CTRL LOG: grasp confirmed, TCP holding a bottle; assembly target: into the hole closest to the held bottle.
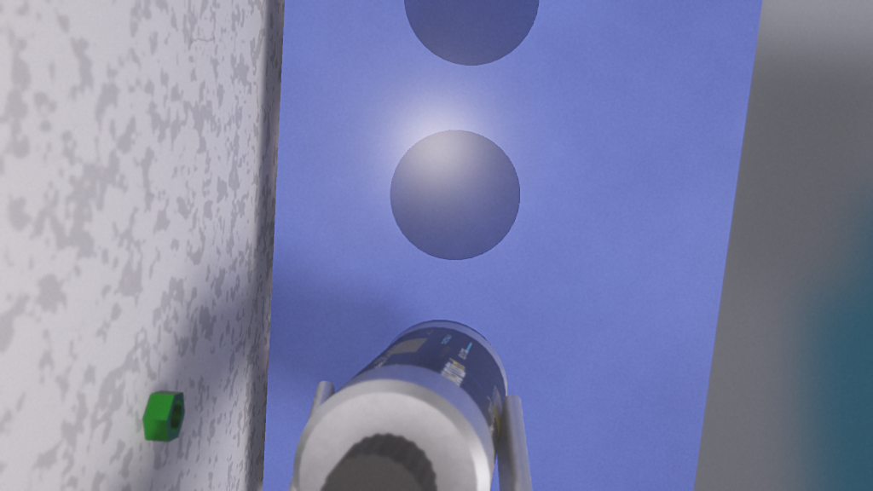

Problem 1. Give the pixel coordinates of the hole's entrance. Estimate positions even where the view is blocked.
(439, 380)
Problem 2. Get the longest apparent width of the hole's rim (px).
125
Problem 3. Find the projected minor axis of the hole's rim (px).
119
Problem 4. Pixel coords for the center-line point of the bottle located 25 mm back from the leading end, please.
(430, 407)
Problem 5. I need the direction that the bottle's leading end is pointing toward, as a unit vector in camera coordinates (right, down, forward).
[0.14, -0.04, 0.99]
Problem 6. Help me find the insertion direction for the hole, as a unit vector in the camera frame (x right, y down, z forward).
[0.00, -0.15, 0.99]
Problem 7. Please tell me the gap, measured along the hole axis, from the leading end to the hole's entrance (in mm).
15.9
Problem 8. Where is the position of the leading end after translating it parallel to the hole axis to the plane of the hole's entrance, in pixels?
(442, 368)
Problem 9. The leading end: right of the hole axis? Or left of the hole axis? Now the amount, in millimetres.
1.0 mm right
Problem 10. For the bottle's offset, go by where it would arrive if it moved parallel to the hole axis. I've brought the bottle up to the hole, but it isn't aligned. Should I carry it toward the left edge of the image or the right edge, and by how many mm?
The left edge, 1.0 mm
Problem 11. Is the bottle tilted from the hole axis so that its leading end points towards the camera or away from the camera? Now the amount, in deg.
6.2° away
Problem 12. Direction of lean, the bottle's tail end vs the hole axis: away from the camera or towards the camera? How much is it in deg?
6.2° towards
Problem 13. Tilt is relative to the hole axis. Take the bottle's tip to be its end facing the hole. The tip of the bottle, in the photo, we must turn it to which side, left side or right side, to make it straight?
left
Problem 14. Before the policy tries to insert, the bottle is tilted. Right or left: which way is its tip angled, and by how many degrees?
Right, 8.1 degrees
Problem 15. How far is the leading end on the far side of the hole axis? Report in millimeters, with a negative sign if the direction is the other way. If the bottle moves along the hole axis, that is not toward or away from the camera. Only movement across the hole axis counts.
-4.1
